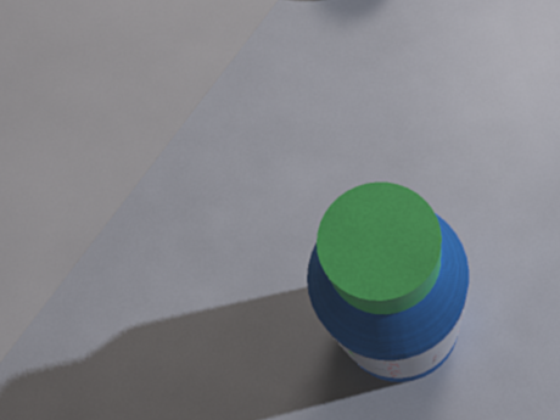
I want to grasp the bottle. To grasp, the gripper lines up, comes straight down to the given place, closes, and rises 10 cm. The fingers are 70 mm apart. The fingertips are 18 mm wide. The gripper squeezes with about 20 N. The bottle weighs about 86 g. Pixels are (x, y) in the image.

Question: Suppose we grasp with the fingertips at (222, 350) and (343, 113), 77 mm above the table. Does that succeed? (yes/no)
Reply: no
